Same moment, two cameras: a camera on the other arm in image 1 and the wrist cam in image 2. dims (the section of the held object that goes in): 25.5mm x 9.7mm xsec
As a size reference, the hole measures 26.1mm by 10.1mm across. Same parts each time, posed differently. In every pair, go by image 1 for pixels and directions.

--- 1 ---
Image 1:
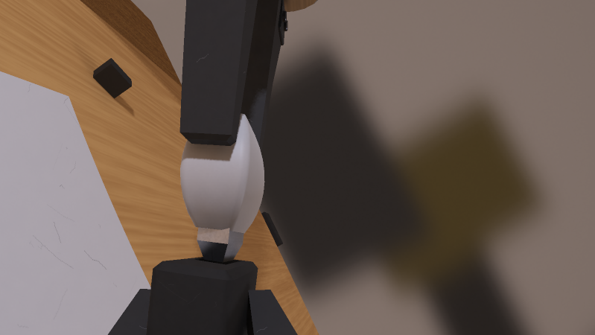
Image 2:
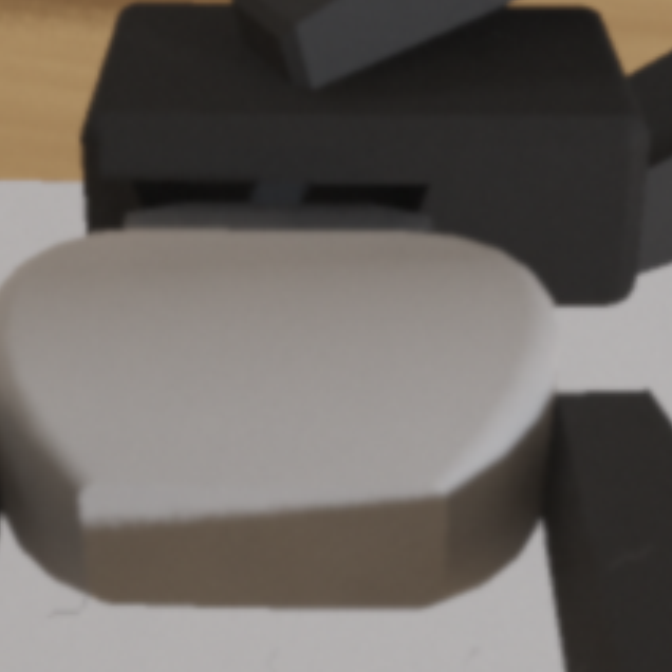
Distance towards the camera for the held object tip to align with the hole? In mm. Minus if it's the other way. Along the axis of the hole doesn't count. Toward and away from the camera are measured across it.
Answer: 0.0
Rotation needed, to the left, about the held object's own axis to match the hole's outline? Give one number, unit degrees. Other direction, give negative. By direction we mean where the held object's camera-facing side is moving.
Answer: 0
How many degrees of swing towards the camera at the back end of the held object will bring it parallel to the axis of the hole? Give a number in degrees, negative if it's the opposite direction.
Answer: 0
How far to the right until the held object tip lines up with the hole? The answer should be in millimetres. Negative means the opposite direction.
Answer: 0.0
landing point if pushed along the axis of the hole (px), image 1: (218, 260)

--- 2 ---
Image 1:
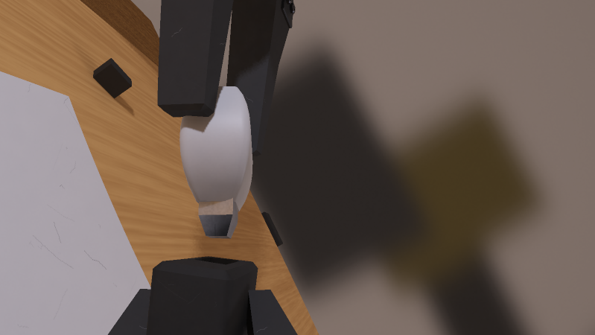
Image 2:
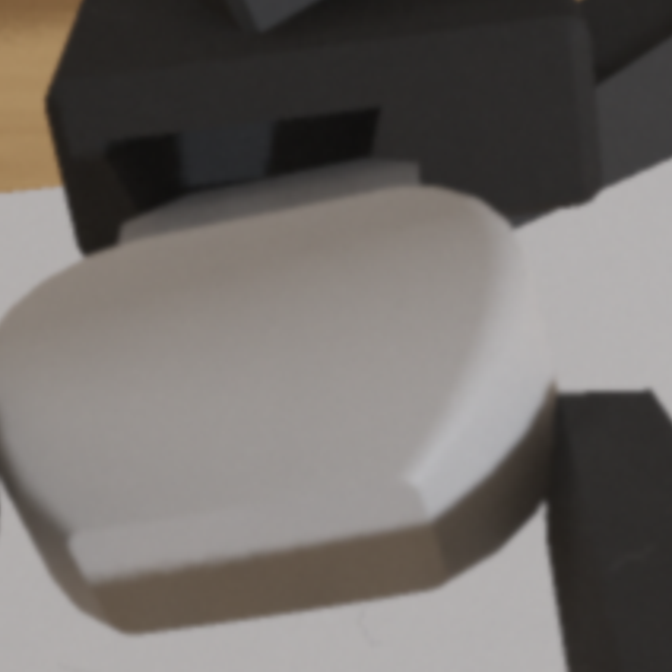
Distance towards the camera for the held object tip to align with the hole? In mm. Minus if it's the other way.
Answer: -3.9
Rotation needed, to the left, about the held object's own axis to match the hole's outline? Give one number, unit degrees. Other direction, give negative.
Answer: 7
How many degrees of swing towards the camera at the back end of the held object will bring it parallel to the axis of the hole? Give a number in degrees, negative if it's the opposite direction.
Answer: 3
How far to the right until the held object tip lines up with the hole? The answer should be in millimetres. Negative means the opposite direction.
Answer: 0.7
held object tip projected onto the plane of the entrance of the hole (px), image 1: (215, 261)

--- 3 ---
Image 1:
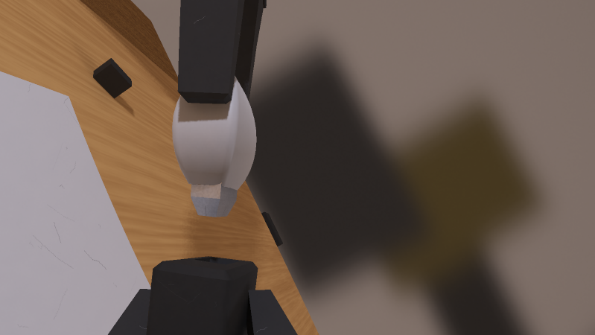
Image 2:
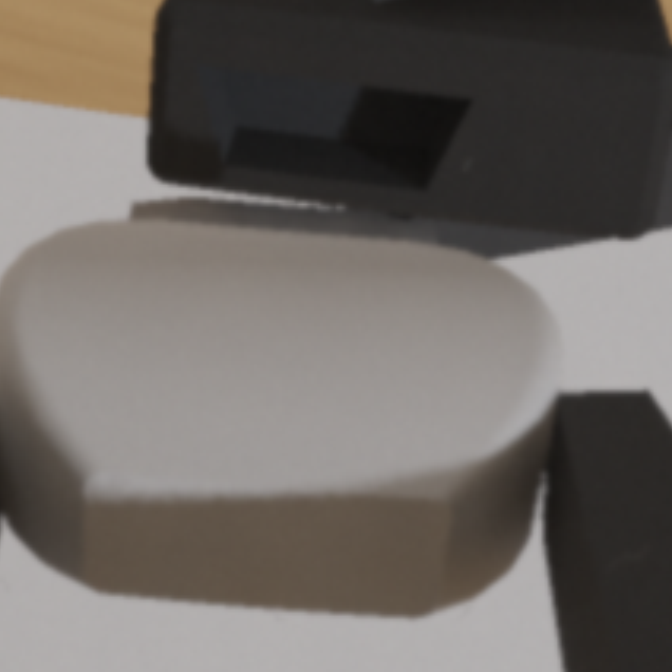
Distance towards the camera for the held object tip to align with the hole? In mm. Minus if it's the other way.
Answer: 3.5
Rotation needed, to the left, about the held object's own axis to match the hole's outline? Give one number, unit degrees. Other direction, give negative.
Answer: 0
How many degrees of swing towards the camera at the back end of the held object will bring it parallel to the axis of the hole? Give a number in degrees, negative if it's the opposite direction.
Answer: -5
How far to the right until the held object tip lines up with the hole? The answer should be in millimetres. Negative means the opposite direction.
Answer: 3.5
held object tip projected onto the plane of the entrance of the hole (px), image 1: (207, 258)

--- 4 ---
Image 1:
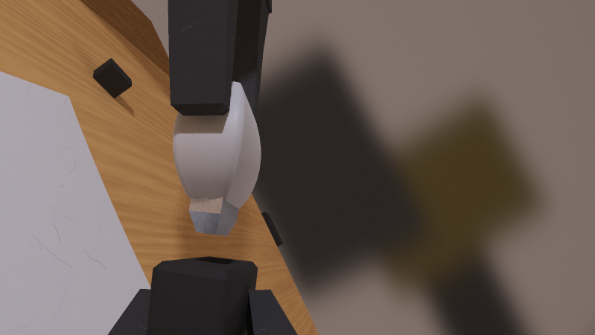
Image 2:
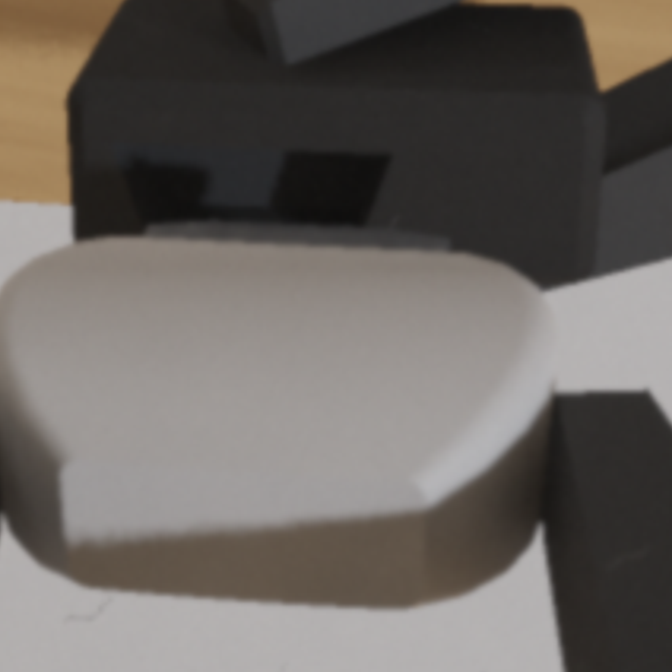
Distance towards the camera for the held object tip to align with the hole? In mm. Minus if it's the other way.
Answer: -5.0
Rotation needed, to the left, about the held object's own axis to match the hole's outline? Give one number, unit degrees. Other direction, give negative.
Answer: 0
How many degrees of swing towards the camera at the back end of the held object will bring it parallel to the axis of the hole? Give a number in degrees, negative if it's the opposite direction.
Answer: 0
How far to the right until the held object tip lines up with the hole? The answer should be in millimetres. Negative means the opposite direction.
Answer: 3.0
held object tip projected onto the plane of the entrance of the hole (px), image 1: (208, 260)
